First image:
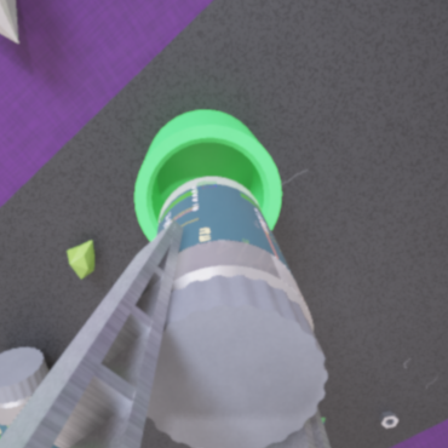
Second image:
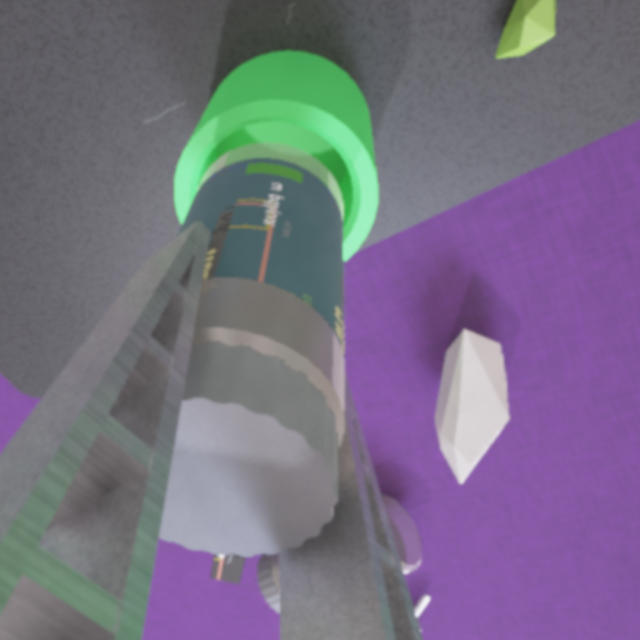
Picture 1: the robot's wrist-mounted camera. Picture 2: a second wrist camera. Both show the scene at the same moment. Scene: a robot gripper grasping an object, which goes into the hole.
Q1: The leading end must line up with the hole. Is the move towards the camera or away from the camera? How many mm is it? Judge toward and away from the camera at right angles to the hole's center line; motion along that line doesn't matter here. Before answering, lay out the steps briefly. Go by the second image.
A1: The second image: leading end at (268, 210), hole at (272, 201)
The first image: leading end at (210, 227), hole at (207, 201)
Let g be the gap along the axis, d the offset away from the second image's camera, and s the offset to the right in the second image
s ≈ -0.8 mm
In the second image it looks 2.6 mm out along the axis: 0.46 g + 0.89 d = 2.6
In the first image it looks 9.7 mm out along the axis: 0.3 g - 0.94 d - 0.19 s = 9.7
Solving: g = 15.6 mm, d = -5.2 mm
Answer: 5.2 mm away
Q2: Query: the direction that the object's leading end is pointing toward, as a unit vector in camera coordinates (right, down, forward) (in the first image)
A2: [0.01, -0.46, 0.89]
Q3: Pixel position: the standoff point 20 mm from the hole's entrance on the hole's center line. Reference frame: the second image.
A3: (266, 234)
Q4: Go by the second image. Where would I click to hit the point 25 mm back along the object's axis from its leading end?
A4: (257, 258)
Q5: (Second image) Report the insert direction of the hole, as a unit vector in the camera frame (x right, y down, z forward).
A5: [0.19, -0.59, 0.78]
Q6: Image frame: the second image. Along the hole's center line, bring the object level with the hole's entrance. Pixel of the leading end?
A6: (273, 184)
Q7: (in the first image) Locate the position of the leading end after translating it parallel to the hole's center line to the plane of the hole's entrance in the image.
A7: (208, 213)
